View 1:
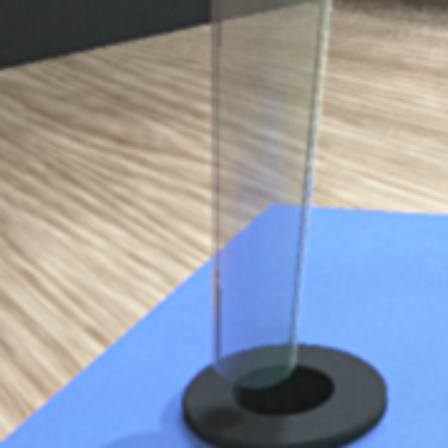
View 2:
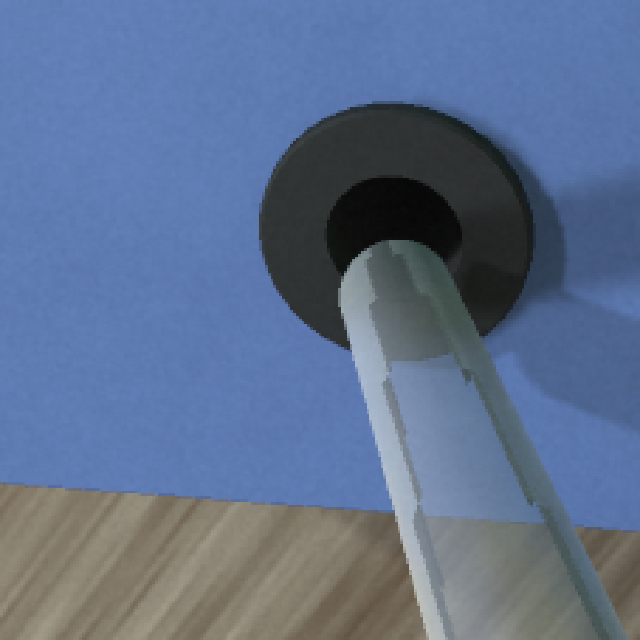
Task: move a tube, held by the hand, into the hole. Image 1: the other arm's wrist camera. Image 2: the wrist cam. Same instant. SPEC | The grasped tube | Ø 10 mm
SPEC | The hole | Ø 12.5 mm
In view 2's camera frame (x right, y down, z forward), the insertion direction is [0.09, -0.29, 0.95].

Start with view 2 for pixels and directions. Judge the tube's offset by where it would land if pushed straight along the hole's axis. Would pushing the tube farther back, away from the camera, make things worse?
Yes

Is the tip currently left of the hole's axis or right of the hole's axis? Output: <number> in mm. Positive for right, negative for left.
1.9

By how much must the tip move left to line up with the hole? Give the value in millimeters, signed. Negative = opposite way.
1.9

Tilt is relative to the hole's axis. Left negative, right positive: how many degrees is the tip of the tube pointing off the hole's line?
-10°

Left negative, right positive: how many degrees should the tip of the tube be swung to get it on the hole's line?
10°

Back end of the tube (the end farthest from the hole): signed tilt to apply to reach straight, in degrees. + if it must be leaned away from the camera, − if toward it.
17°
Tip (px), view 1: (253, 356)
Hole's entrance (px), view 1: (282, 389)
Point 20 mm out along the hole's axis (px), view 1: (274, 230)
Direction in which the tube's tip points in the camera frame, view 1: [0.04, 0.62, 0.78]
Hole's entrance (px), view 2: (394, 239)
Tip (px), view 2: (396, 295)
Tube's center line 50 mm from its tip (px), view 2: (474, 504)
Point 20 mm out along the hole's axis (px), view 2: (353, 350)
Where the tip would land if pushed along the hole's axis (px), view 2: (404, 271)
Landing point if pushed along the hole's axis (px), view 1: (255, 389)

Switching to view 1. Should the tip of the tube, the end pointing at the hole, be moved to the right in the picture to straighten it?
Yes

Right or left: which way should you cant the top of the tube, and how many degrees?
Left, 5 degrees
